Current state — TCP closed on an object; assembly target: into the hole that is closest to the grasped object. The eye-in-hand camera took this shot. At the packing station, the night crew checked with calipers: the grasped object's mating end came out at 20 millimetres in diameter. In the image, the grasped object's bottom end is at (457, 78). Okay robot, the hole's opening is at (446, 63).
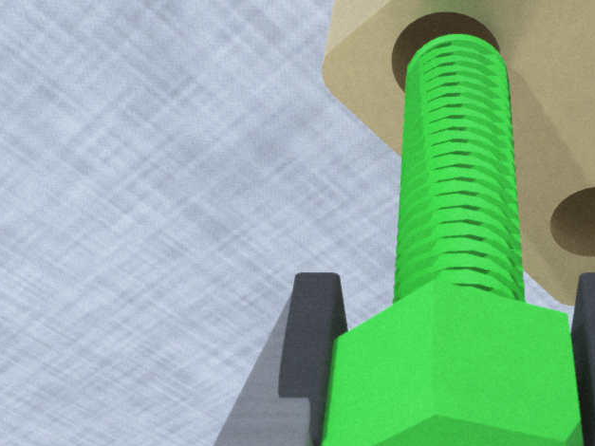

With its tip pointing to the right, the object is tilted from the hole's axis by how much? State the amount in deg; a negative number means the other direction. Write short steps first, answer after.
Tip at (457, 78)
50 mm back along its center line: (458, 261)
If it were straight, that would be at (457, 262)
The difference has a component of 1.5 px to the right
At about 6.52 px/mm, that's 1.5 / 6.52 = 0.2 mm
Its back end leans asin(0.2 / 50) = 0° that way
Final answer: 0
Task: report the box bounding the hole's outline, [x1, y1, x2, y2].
[391, 11, 501, 110]
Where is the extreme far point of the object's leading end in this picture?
(457, 118)
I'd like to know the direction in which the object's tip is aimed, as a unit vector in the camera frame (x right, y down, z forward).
[0.00, -0.76, 0.65]
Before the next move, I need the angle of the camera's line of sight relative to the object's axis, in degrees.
32 degrees
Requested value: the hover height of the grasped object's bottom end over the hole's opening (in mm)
4.6 mm
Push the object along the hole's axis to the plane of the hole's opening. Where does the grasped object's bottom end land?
(457, 65)
